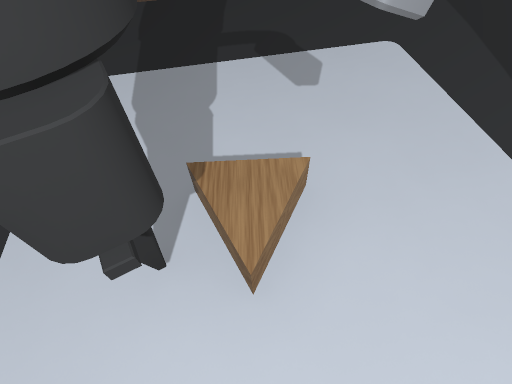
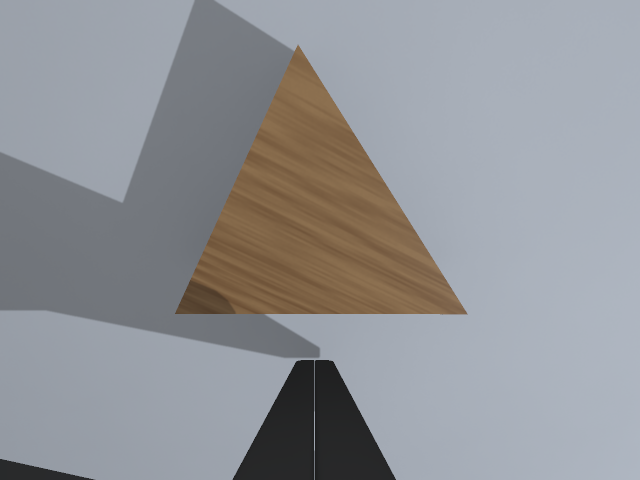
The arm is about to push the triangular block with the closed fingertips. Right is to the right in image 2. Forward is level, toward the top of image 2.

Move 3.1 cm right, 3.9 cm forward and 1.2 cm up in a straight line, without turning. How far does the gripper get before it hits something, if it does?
About 4.2 cm
